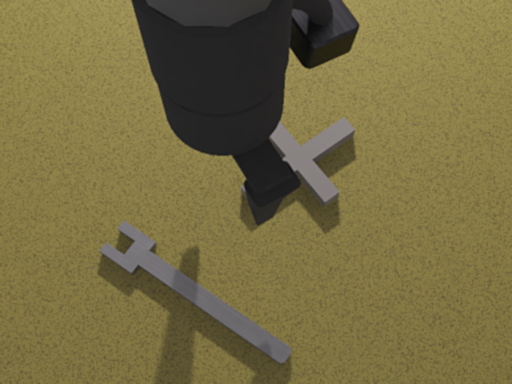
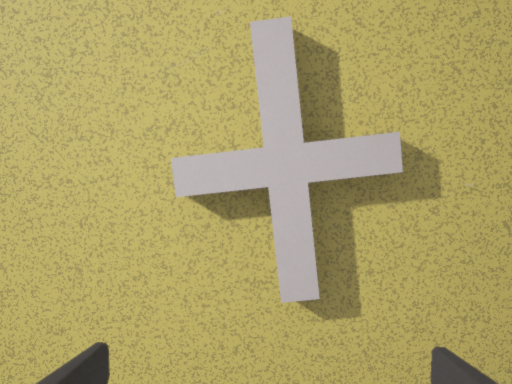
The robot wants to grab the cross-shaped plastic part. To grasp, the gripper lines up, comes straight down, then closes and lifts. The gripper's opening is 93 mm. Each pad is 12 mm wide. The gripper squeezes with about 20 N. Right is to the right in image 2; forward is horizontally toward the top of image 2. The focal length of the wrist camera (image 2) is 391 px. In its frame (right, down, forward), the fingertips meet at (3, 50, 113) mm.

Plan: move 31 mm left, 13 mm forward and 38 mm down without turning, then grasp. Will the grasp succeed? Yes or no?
No

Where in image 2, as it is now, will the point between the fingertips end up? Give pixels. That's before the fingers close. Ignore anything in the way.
(186, 277)

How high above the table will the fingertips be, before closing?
7 mm

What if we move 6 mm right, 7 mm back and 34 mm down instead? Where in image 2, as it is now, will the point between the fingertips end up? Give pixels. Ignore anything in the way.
(283, 332)

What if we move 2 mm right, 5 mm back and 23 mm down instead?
(274, 342)

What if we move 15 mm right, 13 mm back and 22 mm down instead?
(310, 364)
